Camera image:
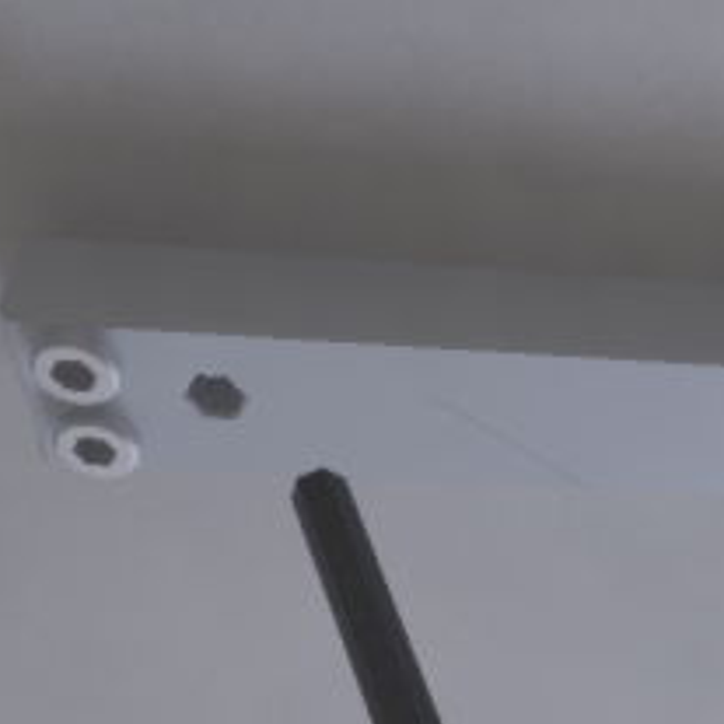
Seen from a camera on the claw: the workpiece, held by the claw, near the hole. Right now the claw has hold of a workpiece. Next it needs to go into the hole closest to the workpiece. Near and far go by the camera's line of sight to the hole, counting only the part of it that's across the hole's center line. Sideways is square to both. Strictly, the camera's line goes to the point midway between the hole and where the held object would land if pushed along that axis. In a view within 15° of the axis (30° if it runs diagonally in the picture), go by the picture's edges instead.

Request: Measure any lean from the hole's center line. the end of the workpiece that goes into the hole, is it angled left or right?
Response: left
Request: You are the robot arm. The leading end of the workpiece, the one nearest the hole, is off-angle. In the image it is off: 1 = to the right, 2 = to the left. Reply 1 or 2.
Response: 2
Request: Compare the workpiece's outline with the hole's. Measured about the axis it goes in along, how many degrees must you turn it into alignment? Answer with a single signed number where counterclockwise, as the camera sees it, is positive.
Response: -14 degrees
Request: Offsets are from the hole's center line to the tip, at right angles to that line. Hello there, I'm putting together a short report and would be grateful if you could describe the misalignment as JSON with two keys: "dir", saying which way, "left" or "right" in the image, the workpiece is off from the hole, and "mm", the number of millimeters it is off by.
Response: {"dir": "right", "mm": 9}
